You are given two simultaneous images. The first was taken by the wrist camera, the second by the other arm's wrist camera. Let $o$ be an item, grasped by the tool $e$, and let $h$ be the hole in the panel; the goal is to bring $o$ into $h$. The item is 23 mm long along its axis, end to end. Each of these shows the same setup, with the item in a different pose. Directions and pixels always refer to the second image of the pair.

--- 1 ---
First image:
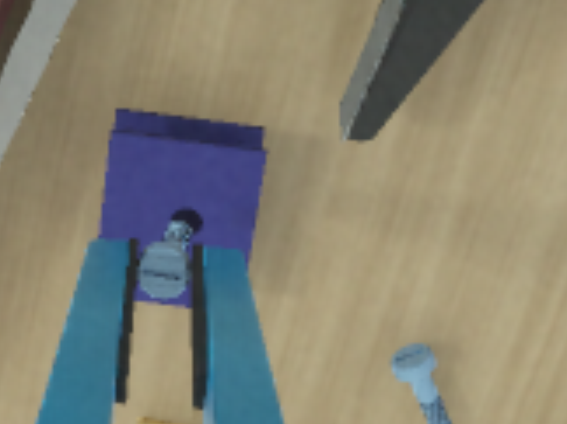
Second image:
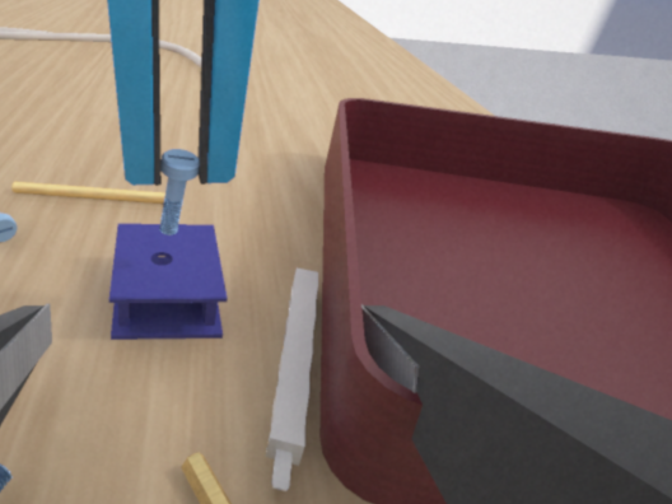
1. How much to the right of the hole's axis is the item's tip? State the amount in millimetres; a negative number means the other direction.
1.6

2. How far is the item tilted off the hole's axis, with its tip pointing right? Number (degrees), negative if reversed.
-6
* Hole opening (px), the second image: [161, 258]

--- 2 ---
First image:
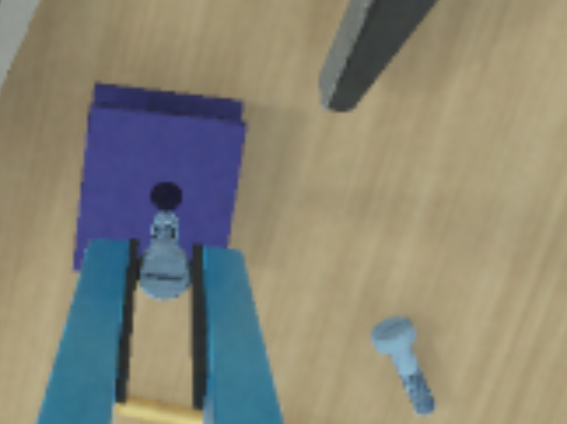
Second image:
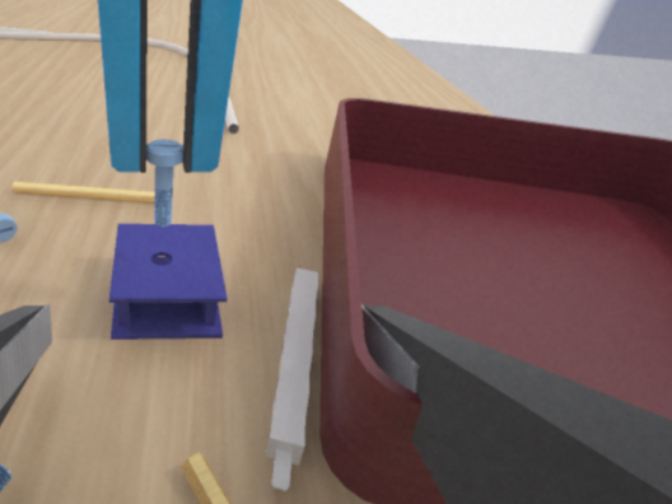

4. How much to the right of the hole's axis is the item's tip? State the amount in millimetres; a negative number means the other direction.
0.0

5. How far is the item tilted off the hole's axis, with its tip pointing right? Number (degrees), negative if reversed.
0
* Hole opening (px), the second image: [161, 258]

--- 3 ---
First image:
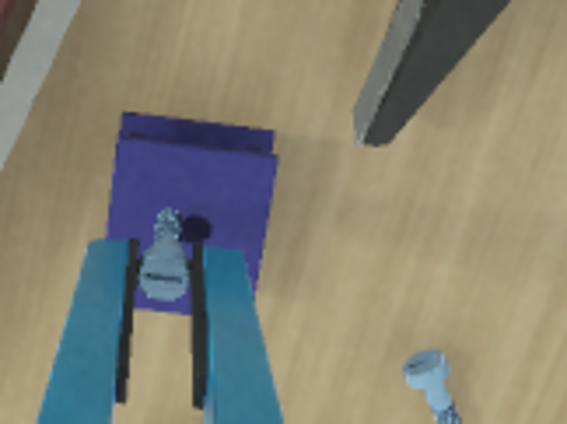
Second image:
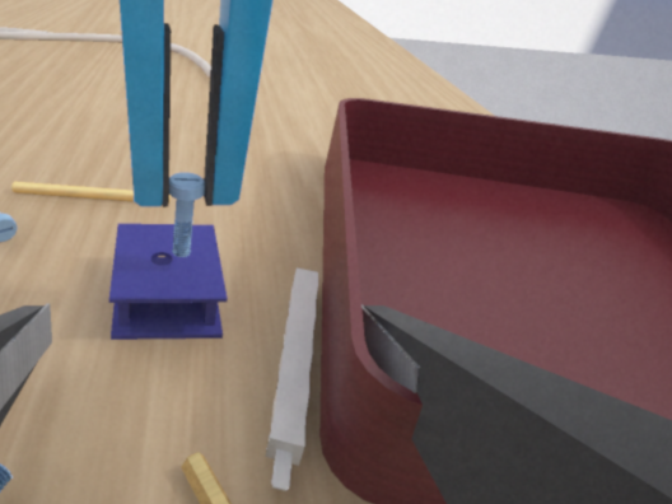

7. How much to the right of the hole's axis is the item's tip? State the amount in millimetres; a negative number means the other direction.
5.4

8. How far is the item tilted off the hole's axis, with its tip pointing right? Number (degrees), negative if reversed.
-1
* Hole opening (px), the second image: [161, 258]
